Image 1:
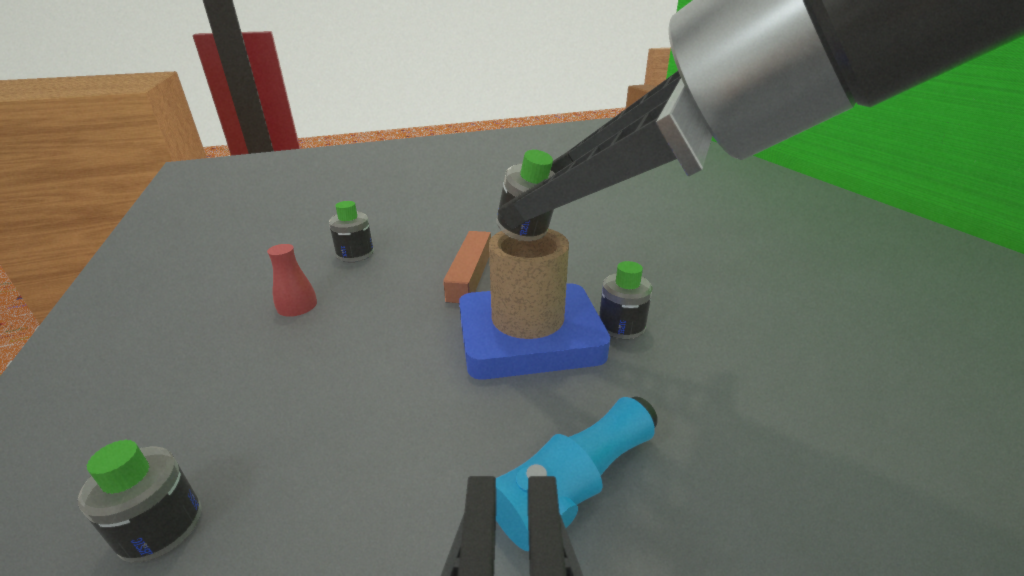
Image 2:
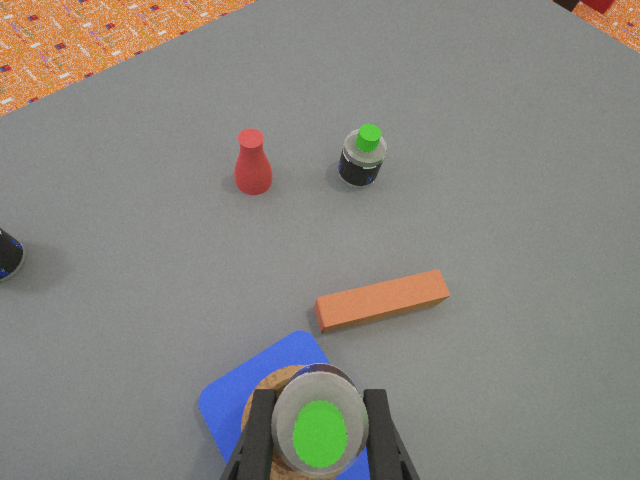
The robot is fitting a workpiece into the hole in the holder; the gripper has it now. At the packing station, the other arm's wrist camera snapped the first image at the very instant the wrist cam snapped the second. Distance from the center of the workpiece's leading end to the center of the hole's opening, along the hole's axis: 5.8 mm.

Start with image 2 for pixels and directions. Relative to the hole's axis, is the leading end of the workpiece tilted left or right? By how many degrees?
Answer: Right, 6 deg

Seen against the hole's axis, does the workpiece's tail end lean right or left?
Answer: Left

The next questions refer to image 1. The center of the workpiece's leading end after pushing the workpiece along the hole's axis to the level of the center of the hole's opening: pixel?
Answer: (521, 235)

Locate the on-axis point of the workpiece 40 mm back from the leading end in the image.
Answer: (535, 170)

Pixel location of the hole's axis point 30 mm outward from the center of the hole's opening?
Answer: (529, 196)

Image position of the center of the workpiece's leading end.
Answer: (521, 226)

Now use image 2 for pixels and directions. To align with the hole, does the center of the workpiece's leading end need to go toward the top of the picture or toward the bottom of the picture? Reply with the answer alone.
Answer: Down

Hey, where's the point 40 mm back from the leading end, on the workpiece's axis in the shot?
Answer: (320, 429)

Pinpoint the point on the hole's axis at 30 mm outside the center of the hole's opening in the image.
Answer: (305, 423)

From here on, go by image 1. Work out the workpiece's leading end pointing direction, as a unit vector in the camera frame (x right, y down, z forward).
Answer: [-0.18, 0.71, 0.68]

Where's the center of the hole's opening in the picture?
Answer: (528, 242)

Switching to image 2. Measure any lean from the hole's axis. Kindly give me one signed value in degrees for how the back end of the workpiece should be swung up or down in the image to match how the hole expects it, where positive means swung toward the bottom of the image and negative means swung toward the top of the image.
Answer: -15°

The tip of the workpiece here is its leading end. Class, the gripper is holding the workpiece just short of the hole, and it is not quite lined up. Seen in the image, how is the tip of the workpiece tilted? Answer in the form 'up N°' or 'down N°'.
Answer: up 15°

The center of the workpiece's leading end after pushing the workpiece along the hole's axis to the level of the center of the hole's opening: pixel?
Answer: (318, 403)

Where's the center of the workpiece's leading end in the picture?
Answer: (320, 402)

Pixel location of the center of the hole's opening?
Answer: (299, 424)

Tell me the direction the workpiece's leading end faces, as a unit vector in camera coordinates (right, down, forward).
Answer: [0.00, 0.21, 0.98]
